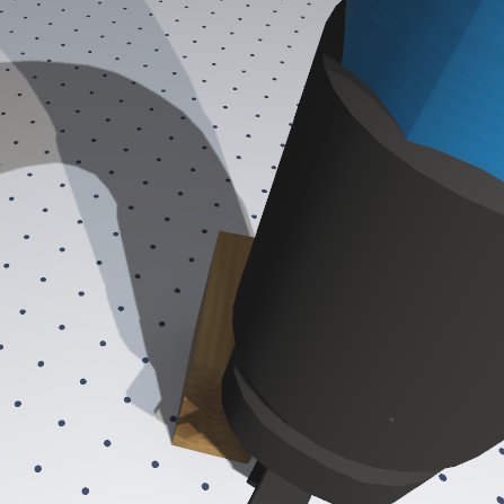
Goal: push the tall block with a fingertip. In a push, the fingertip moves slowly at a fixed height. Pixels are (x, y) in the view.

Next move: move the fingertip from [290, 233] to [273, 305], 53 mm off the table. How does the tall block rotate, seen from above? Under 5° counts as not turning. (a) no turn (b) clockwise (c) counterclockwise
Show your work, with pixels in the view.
In the view, it goes mostly down.
The center of mass is at [234, 353]. Projected to the push's height, it's at [240, 336].
The push's line passes right of the center of mass.
Pushing down, right of the center of mass, turns it clockwise.
Answer: b
